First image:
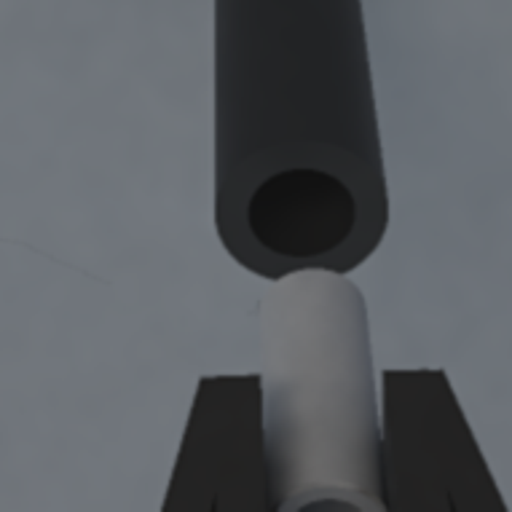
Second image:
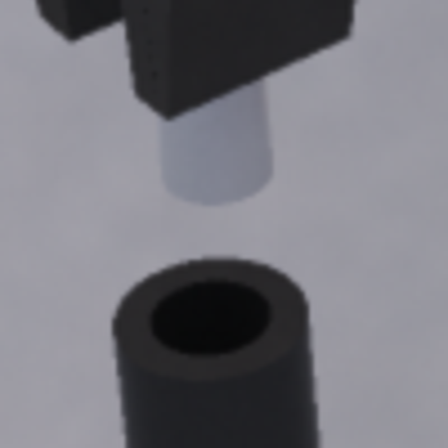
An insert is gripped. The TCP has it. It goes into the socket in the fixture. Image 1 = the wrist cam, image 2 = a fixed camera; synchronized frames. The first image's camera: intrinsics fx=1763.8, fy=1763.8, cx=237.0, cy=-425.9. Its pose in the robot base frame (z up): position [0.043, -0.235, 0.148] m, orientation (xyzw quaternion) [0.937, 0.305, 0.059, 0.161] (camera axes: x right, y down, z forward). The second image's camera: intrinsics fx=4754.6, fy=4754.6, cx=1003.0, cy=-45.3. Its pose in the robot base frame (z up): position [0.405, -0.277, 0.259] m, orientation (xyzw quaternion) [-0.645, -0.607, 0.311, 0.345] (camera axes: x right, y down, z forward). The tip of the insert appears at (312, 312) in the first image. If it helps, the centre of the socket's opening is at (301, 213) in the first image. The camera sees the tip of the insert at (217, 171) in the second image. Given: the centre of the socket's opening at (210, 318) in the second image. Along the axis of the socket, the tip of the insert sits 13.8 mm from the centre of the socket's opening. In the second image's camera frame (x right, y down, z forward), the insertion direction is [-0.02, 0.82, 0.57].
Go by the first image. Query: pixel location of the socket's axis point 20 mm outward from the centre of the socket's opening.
(313, 389)
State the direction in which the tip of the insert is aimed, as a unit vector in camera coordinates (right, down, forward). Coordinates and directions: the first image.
[-0.01, -0.34, 0.94]
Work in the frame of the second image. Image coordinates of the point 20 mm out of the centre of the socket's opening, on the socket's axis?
(190, 113)
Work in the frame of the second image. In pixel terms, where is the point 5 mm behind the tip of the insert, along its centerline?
(212, 119)
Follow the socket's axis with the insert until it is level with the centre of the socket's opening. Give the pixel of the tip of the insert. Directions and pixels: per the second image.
(231, 310)
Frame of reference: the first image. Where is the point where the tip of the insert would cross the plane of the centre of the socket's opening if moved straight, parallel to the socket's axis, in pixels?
(304, 197)
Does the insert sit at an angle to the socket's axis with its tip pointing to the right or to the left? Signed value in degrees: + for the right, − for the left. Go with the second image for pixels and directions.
0.0
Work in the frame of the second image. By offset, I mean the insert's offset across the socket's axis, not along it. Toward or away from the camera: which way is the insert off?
Away from the camera
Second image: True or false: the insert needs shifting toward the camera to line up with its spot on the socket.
True
